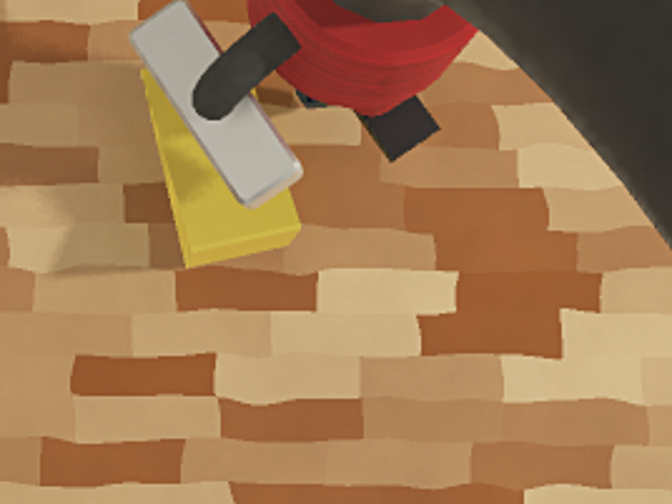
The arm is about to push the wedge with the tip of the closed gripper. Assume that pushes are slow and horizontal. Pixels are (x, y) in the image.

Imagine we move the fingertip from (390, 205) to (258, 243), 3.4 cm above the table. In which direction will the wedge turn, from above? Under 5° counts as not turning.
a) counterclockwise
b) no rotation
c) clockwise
c

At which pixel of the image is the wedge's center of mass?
(223, 179)

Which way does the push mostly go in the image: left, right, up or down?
left
